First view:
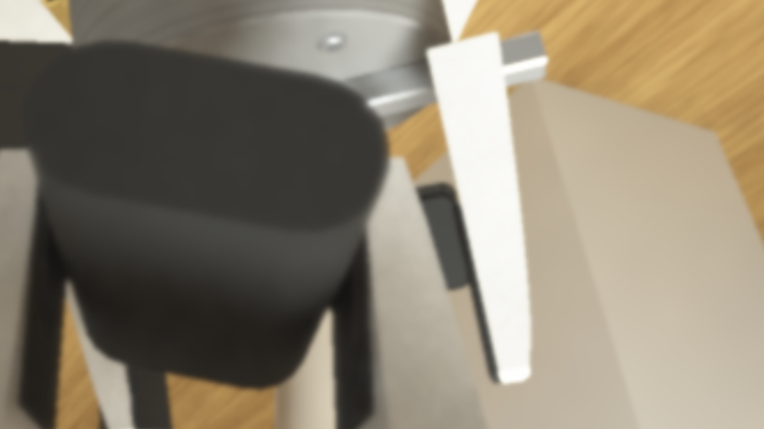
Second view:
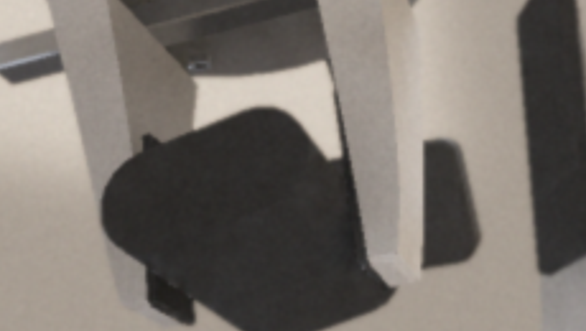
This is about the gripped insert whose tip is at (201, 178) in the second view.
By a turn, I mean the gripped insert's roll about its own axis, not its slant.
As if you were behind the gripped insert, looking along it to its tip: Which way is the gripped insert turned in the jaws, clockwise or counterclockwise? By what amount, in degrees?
10 degrees clockwise
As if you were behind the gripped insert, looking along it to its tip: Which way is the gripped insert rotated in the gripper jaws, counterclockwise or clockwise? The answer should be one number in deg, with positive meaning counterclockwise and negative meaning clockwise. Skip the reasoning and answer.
-10
